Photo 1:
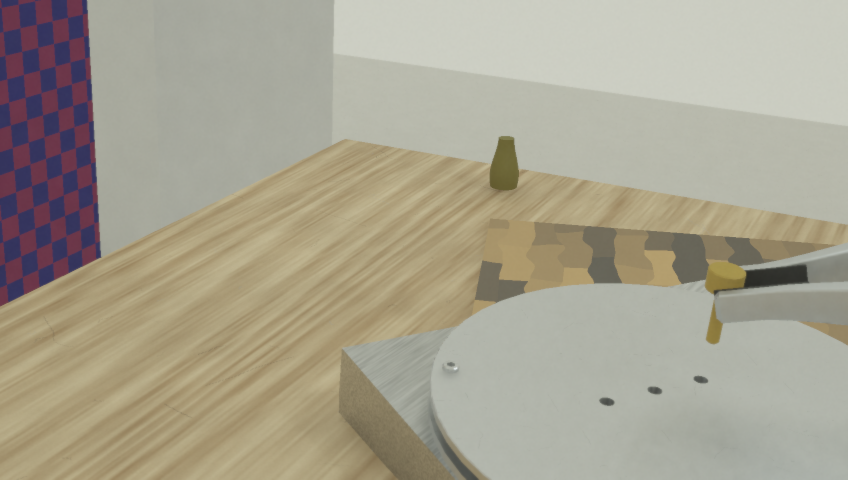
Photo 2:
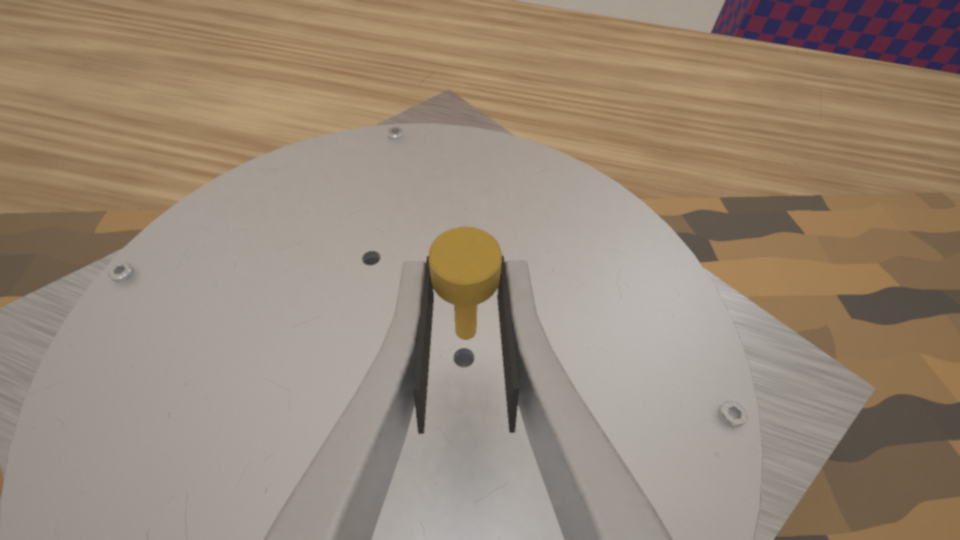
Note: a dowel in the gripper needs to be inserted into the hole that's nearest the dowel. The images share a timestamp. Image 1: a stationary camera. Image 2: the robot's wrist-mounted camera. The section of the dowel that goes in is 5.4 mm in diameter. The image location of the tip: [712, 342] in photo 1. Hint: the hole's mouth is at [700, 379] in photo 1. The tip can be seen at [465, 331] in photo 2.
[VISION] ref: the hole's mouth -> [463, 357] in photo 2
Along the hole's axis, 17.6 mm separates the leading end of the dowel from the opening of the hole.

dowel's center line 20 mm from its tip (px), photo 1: [721, 297]
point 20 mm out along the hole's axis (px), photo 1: [709, 336]
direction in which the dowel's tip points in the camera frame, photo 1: [-0.08, 0.90, 0.42]
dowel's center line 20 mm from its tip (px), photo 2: [465, 287]
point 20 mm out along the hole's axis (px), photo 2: [463, 322]
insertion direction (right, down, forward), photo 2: [-0.01, 0.60, 0.80]
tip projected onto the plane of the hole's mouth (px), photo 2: [466, 362]
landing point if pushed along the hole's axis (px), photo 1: [704, 379]
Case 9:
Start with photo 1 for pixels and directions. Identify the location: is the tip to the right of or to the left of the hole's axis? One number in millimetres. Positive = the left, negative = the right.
-1
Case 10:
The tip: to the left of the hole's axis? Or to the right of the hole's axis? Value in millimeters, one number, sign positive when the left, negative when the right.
-1
